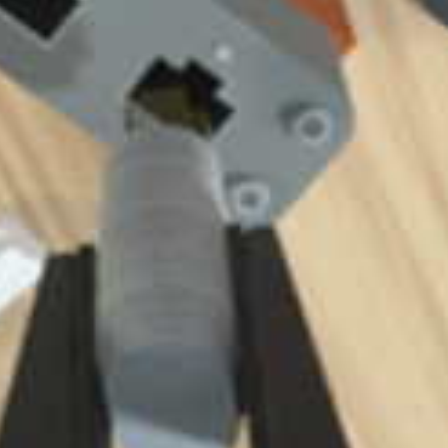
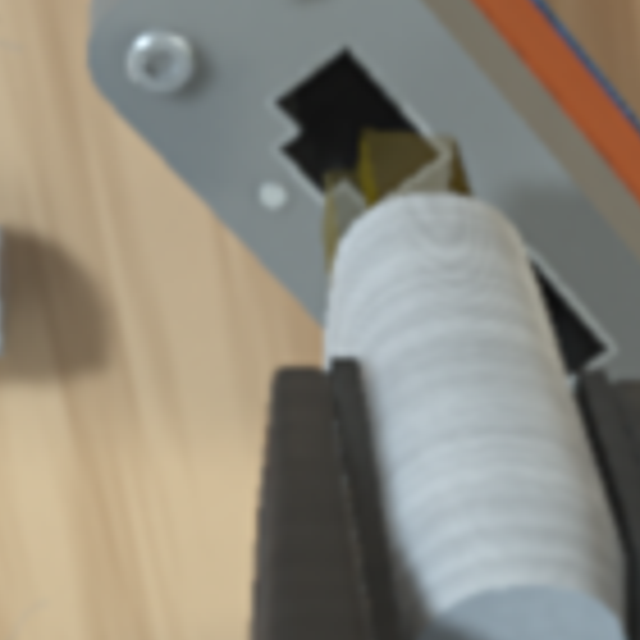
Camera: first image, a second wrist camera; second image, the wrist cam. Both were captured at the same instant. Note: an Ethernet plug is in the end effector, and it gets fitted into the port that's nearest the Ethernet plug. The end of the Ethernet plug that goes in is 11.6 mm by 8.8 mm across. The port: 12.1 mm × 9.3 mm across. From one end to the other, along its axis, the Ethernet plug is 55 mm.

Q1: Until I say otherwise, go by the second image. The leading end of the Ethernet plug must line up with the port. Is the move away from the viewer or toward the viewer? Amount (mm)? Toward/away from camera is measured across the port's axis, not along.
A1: Toward, 2 mm
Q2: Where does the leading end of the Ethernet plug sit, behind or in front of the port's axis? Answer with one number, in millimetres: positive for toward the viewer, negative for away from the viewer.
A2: -2
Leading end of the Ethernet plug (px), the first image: (162, 134)
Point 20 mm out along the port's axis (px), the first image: (183, 177)
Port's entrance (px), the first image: (180, 103)
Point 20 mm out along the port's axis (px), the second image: (386, 256)
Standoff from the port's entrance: 10 mm
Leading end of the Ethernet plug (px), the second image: (399, 204)
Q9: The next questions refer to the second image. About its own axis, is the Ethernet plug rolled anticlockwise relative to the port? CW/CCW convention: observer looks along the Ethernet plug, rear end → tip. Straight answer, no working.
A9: No
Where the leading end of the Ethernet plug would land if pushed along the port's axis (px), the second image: (385, 142)
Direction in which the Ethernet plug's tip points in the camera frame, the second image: [0.04, -0.41, 0.91]
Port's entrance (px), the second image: (358, 128)
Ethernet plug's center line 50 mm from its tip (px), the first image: (171, 379)
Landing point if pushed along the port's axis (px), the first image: (161, 98)
